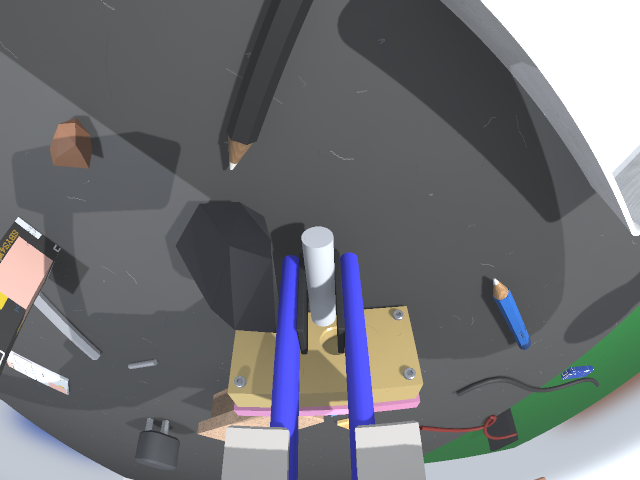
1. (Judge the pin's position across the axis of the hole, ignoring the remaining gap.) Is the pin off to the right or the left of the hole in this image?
The left

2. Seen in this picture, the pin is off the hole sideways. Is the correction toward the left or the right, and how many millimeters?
Toward the right, 5 mm

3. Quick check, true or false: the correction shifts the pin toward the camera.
True

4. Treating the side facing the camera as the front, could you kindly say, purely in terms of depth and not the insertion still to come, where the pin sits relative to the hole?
Behind it
